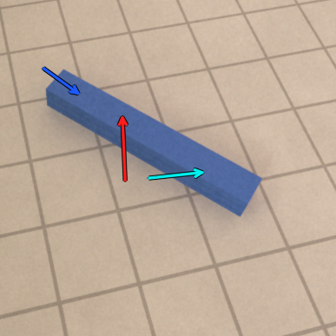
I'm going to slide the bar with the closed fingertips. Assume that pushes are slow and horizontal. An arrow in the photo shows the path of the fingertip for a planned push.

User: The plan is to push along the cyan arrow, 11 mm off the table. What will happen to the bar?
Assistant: It slides, and turns counterclockwise by about 10° (seen from above).
